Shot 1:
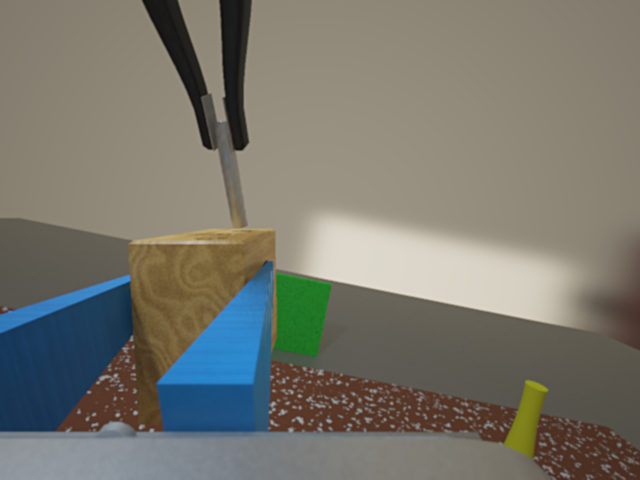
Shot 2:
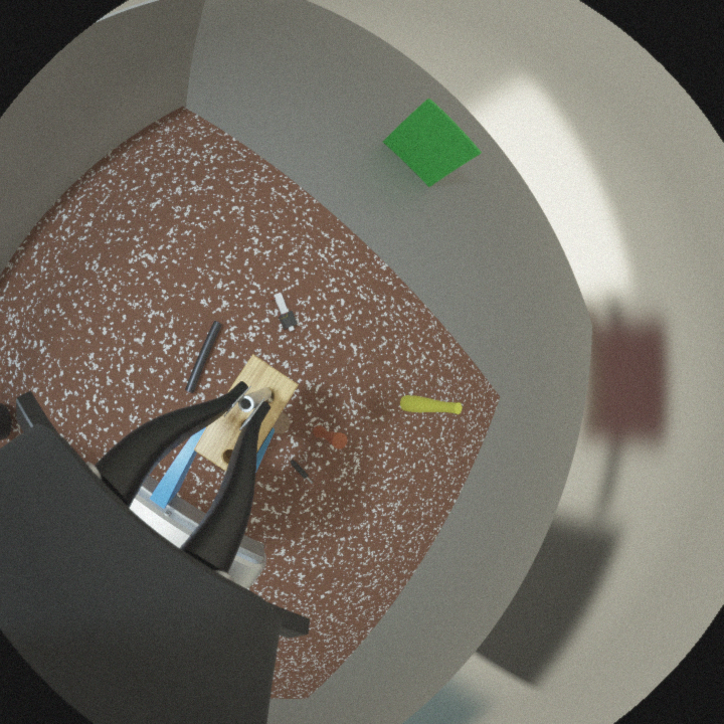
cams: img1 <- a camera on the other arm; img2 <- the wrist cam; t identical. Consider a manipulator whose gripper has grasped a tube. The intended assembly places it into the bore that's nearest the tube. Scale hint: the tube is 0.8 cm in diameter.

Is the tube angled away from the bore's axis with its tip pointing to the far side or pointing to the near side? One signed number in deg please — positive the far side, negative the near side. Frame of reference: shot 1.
13

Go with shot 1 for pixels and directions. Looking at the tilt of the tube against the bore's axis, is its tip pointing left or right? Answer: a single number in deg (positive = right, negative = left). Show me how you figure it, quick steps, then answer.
Tip at x=240, y=226
50 mm back along its center line: x=221, y=122
If it were straight, that would be at x=238, y=125
The difference has a component of 15.6 px left
At about 2.17 px/mm, that's 15.6 / 2.17 = 7.2 mm
Its tail end leans asin(7.2 / 50) = 8° that way, so its tip points right
Answer: 8

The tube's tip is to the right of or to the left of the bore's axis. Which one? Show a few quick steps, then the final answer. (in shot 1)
Tip at x=240, y=226, bore at x=243, y=230
Gap along the axis ≈ 2.4 mm
Pushed straight in, it lands at x=240, y=230
Its miss has a component of 3.0 px left
Scale that way ≈ 2.0 px/mm
Offset = 3.0 / 2.0 = 1.5 mm
Answer: left

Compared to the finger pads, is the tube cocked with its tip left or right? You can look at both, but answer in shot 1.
right
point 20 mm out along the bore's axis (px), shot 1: x=242, y=191
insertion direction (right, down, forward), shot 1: [0.00, 1.00, 0.09]
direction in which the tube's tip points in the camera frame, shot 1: [0.09, 0.94, 0.34]
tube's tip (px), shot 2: x=265, y=393
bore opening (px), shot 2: x=267, y=395
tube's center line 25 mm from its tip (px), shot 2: x=257, y=397
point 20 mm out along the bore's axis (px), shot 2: x=267, y=394
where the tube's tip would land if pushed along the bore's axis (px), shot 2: x=265, y=393
